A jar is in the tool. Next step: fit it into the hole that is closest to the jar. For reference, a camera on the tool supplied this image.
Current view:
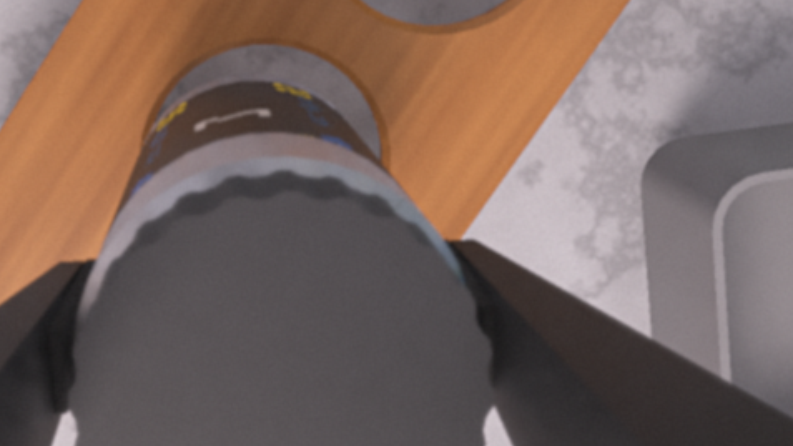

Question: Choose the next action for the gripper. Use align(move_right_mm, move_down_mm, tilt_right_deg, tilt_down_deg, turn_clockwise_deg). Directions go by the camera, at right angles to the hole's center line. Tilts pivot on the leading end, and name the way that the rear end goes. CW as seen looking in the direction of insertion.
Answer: align(3.6, -5.8, -2, 1, 0)
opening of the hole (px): (265, 163)
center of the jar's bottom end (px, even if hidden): (251, 188)
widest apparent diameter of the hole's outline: 236 px
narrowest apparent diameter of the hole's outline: 229 px
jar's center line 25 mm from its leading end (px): (255, 215)
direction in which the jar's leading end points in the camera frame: [-0.07, -0.13, 0.99]
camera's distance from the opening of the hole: 23.4 cm
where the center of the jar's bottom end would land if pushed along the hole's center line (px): (251, 185)
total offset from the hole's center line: 6.9 mm
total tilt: 2 deg
